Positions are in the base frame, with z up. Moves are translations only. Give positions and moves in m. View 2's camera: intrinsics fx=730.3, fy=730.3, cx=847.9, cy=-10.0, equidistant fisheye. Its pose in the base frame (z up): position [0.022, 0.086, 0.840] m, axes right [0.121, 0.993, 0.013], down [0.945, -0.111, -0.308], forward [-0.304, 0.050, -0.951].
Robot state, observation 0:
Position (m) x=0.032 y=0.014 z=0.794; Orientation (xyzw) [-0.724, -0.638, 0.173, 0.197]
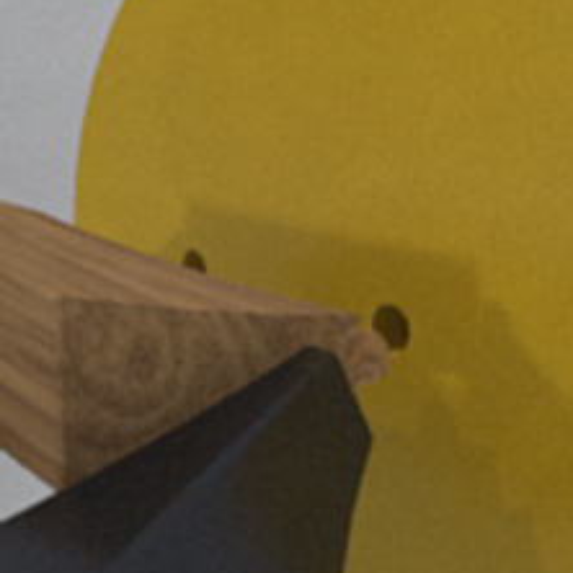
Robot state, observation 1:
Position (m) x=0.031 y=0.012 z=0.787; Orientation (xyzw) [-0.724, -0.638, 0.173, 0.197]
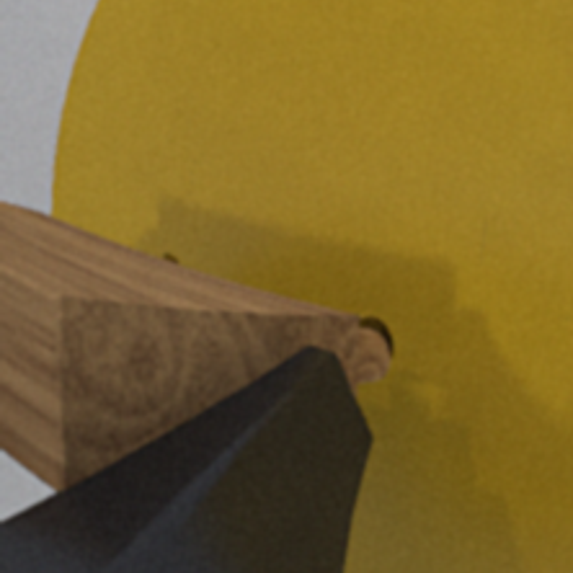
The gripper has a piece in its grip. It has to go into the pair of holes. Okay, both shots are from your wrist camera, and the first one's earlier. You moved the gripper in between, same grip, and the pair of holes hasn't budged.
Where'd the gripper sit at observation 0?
x=0.032 y=0.014 z=0.794
